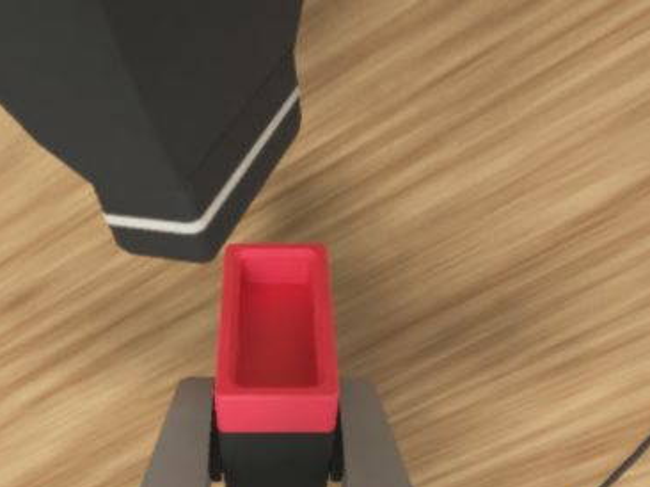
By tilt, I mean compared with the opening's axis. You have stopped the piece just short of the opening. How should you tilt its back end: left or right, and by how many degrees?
Right, 9°
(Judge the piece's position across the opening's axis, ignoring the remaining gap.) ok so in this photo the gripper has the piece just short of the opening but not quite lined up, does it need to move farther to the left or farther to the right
farther to the right
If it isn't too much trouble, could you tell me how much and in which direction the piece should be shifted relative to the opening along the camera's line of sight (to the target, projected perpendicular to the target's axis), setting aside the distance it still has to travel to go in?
5.2 mm away from the camera
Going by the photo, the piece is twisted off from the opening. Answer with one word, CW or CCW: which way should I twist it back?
CCW
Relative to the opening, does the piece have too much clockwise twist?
Yes.
